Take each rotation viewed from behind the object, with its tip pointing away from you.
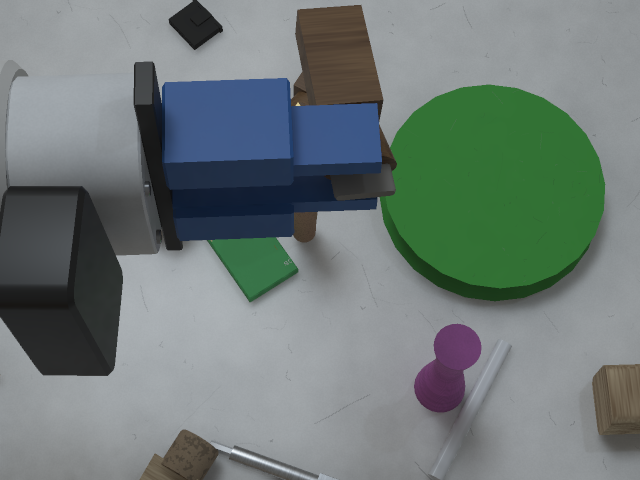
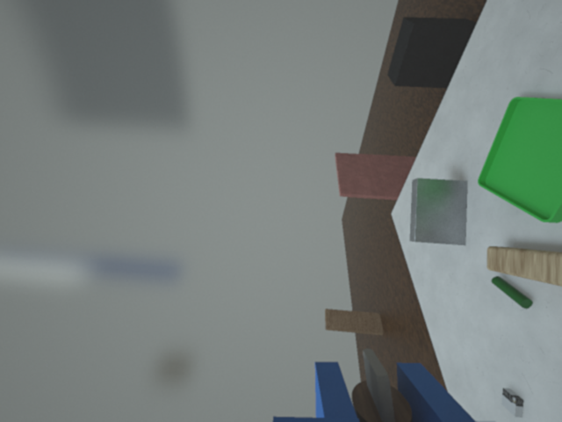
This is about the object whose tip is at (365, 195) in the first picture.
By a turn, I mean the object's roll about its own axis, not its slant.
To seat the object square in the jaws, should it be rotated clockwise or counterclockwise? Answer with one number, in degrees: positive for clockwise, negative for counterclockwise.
4
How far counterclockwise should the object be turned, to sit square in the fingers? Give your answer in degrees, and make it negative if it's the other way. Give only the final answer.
-4
